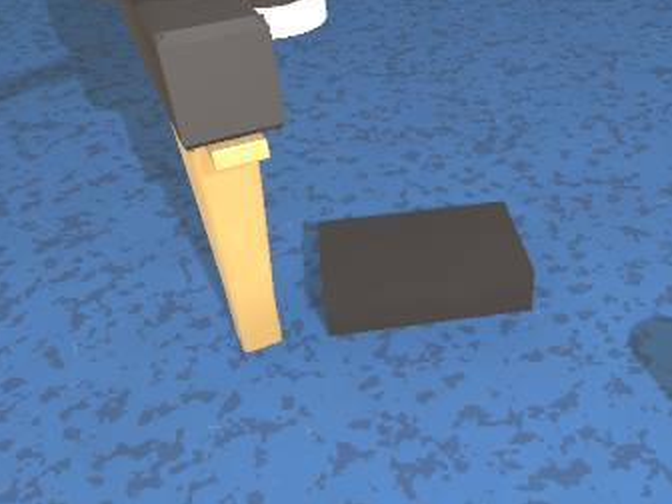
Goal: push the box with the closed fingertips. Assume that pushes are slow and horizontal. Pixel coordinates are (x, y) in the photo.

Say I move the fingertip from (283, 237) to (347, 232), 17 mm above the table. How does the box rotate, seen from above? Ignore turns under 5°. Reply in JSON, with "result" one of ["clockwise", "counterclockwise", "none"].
{"result": "clockwise"}
